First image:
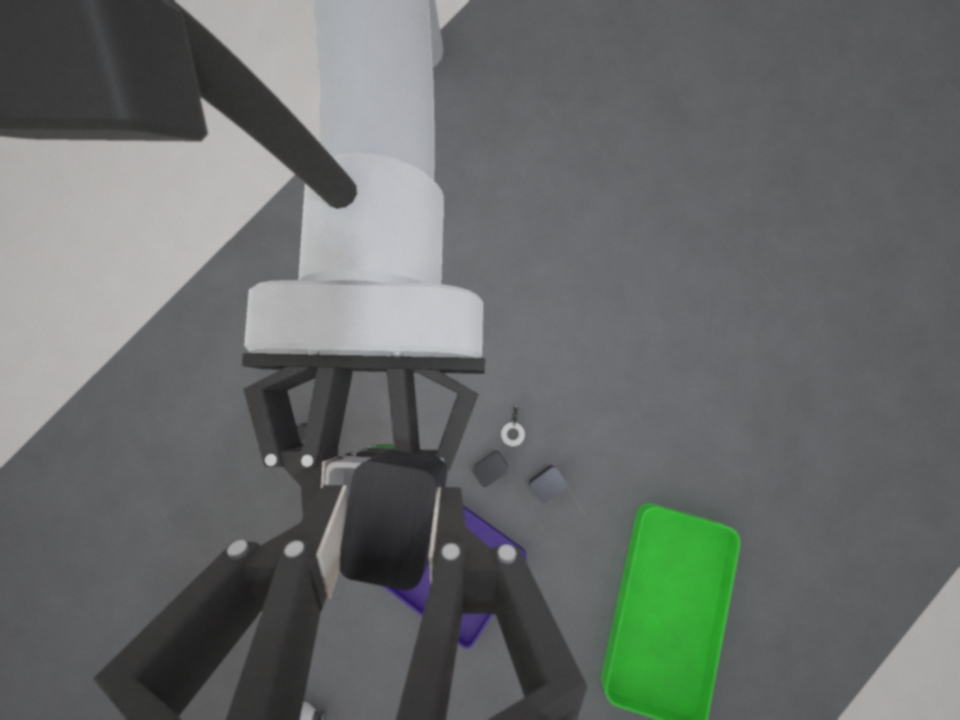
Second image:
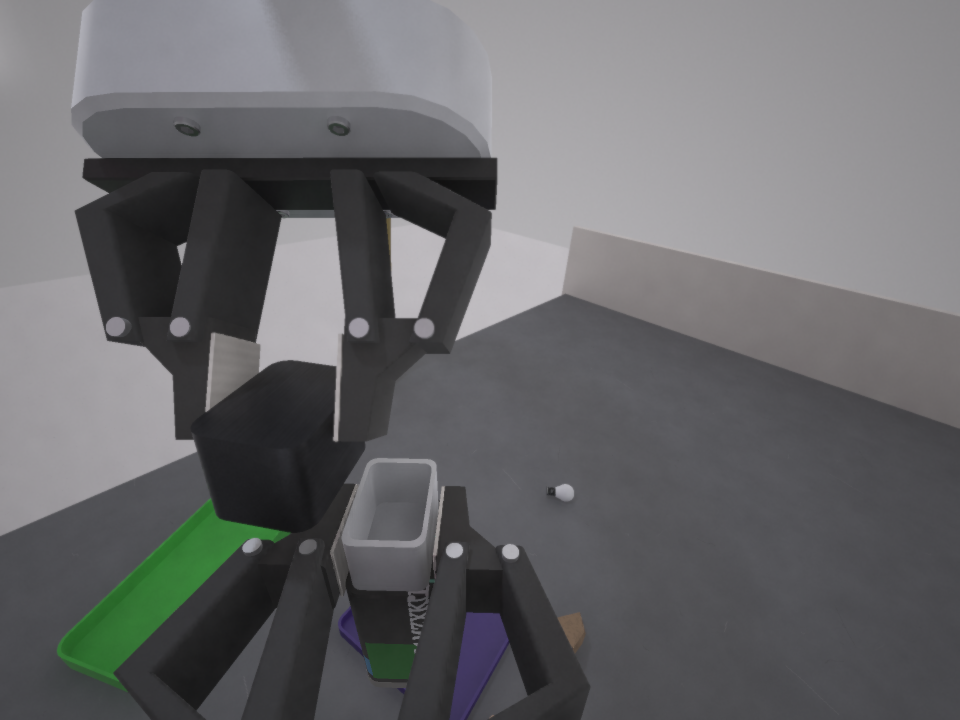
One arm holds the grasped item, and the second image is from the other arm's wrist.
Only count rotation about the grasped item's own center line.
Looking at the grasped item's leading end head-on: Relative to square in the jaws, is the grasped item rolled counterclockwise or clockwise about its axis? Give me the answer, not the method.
Counterclockwise
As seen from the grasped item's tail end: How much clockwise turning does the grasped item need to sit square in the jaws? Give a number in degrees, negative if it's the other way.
-8
